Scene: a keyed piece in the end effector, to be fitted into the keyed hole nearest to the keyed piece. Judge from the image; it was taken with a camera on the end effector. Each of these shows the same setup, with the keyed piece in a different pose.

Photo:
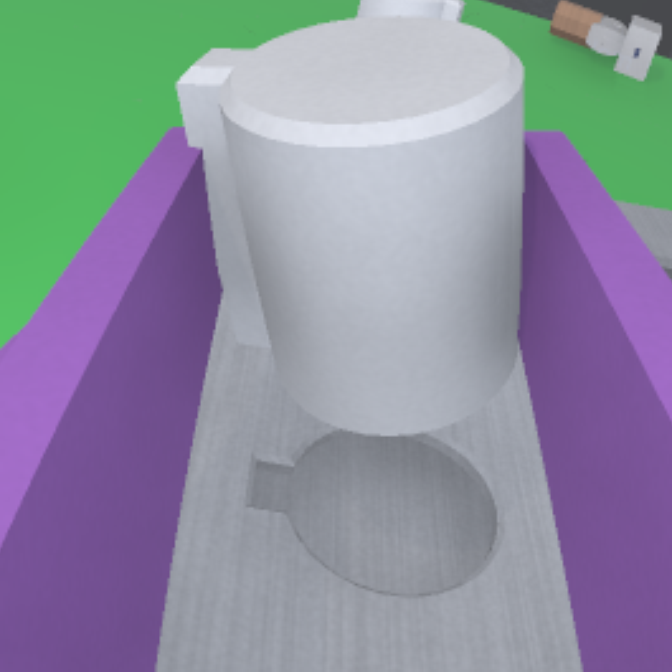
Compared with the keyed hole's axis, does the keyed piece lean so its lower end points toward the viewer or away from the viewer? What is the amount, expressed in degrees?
Away, 7 degrees

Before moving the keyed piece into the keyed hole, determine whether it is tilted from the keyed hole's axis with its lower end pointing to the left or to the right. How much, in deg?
Right, 17 degrees

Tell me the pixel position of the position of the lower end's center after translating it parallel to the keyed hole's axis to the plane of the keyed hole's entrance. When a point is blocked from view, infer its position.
(356, 459)

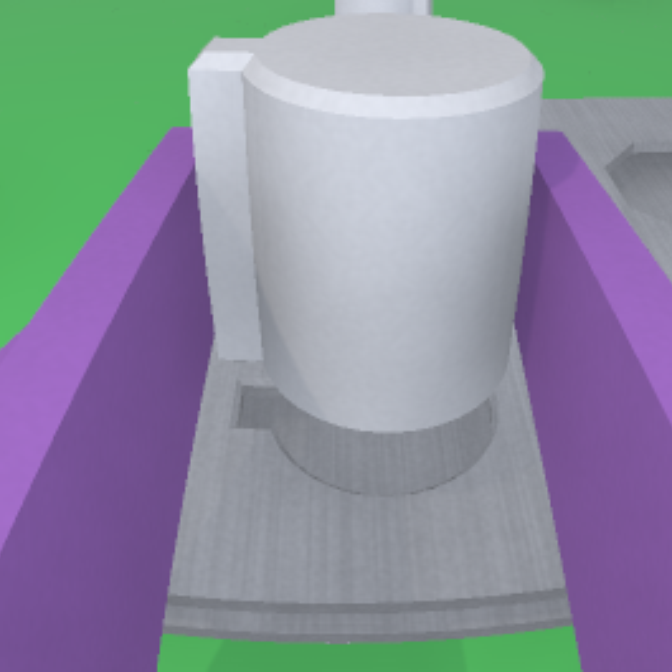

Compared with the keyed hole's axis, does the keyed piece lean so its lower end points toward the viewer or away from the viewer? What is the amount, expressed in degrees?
Toward, 3 degrees

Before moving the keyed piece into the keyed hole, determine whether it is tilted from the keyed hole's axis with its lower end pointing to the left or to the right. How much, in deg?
0 degrees

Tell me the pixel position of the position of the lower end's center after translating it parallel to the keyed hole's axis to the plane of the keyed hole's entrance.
(383, 422)

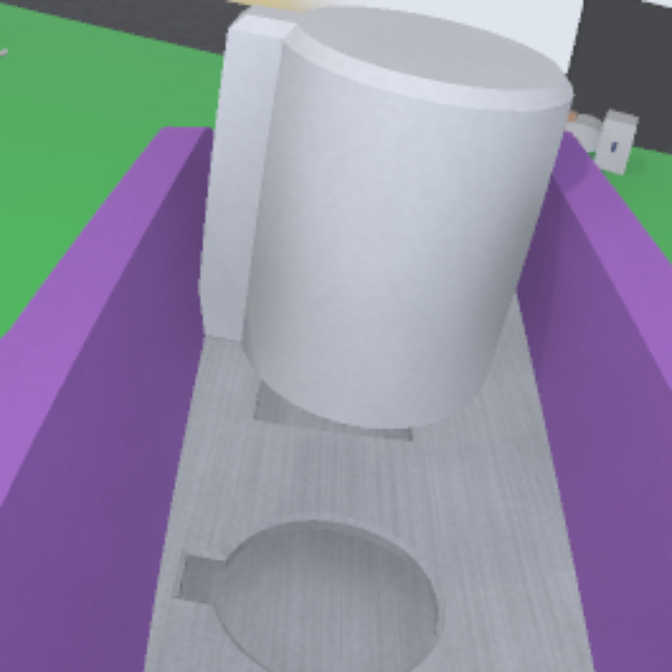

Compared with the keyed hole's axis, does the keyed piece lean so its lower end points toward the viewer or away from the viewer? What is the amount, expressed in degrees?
Away, 4 degrees

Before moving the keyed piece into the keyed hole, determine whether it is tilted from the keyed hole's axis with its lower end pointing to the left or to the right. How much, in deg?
Left, 1 degree

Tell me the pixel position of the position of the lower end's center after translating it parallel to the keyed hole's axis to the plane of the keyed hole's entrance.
(323, 536)

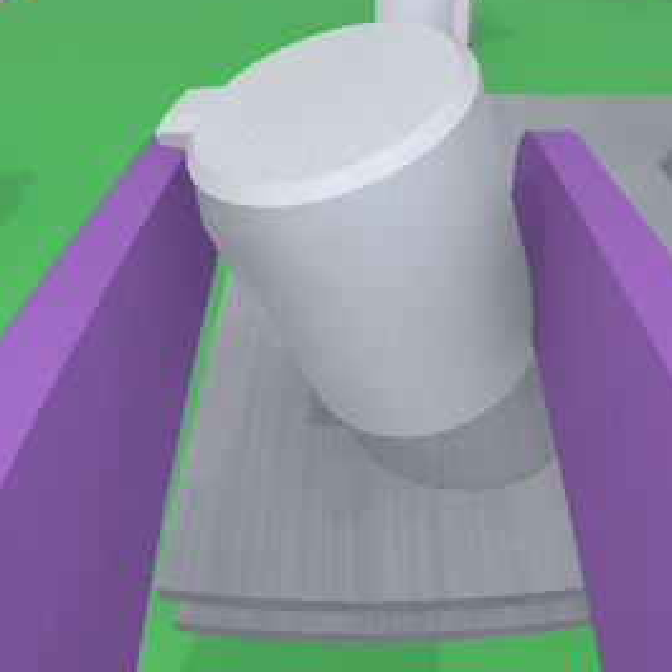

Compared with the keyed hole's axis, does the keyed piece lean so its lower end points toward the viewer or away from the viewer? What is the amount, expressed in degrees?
Away, 9 degrees

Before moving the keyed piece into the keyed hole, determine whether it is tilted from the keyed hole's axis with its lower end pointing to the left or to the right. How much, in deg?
Right, 16 degrees

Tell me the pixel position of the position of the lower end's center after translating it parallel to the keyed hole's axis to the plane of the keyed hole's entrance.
(420, 397)

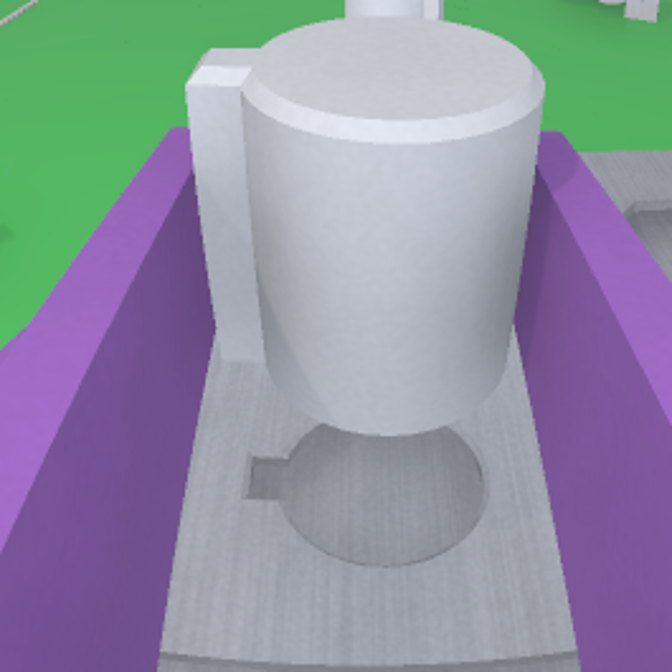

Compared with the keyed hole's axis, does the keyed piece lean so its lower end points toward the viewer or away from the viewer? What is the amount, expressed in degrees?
0 degrees

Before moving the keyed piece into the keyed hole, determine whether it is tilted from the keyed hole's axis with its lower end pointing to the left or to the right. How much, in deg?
0 degrees

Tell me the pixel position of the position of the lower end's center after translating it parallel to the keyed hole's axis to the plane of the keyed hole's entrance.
(383, 477)

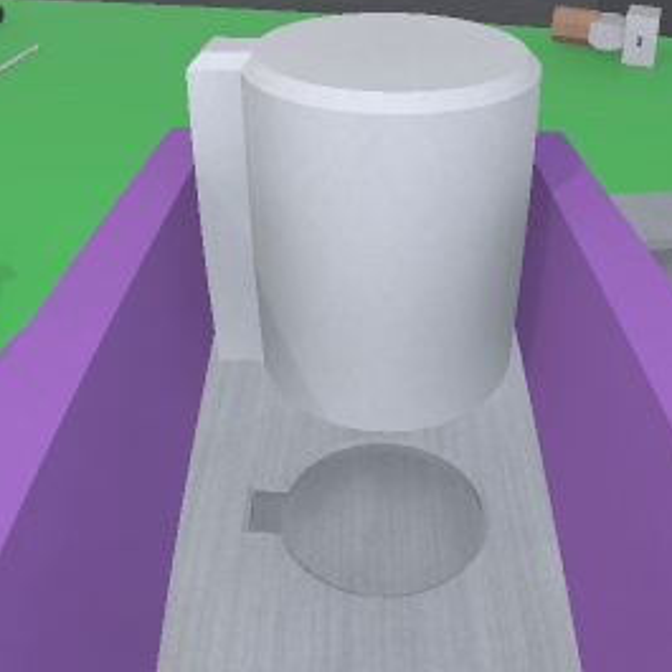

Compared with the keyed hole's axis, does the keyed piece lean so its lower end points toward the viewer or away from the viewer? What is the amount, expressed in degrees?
0 degrees

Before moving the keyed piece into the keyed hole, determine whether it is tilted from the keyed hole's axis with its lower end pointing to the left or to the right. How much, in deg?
0 degrees

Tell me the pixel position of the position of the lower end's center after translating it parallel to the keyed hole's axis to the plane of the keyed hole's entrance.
(383, 510)
